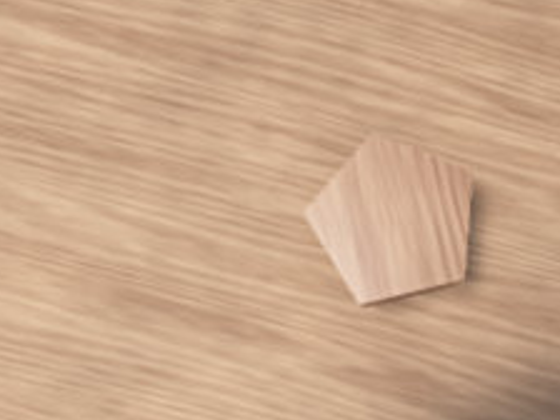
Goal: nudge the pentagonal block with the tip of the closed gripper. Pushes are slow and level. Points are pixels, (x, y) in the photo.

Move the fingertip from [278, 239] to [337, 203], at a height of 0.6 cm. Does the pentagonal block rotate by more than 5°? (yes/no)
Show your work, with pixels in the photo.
In the photo, it goes mostly right.
The center of mass is at [394, 226]. Projected to the push's height, it's at [394, 231].
The push's line passes above the center of mass.
Pushing right, above the center of mass, turns it clockwise.
Answer: yes
